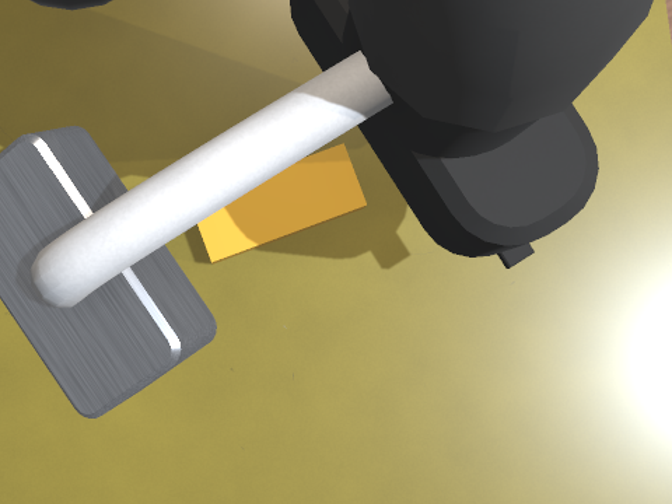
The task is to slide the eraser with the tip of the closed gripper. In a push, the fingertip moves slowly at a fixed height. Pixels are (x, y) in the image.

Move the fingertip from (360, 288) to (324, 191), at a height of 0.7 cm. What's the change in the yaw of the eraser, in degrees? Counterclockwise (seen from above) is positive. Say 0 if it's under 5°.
29
